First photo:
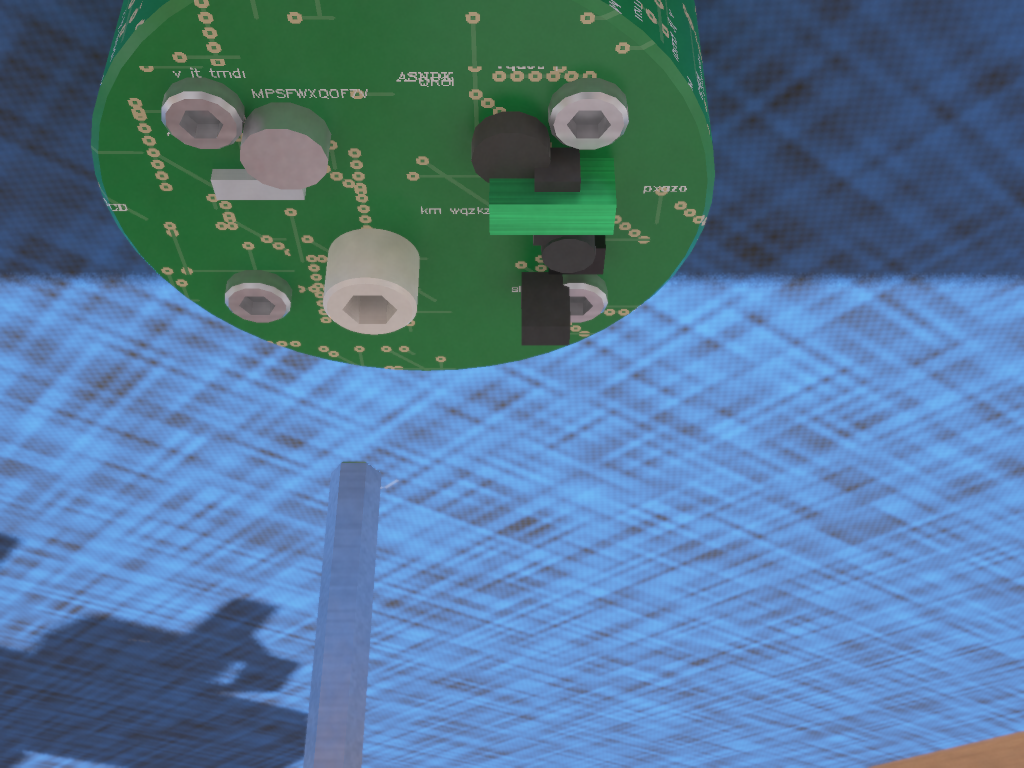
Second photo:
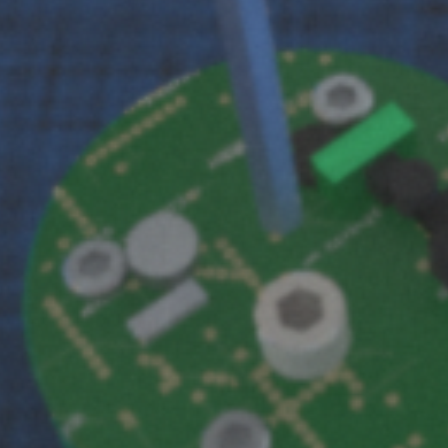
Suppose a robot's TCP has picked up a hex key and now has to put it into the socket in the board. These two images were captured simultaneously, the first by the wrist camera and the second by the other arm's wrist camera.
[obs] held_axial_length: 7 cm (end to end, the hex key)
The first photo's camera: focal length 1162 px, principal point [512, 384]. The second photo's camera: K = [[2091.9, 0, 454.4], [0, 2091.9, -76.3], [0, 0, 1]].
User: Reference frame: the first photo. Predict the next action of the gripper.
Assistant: It's lined up and straight, so slide it straight in.
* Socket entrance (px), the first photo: [369, 309]
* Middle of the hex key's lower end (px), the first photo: [356, 470]
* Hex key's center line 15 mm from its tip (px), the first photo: [342, 640]
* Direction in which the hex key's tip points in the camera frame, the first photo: [0.00, -0.84, 0.54]
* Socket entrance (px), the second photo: [300, 309]
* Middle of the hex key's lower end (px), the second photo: [281, 216]
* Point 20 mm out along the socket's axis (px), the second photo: [279, 203]
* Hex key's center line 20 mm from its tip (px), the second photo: [258, 94]
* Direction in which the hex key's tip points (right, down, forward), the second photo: [0.03, 0.62, 0.78]
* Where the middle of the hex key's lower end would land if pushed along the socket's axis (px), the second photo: [298, 306]
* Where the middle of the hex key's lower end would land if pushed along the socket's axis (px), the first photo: [370, 307]
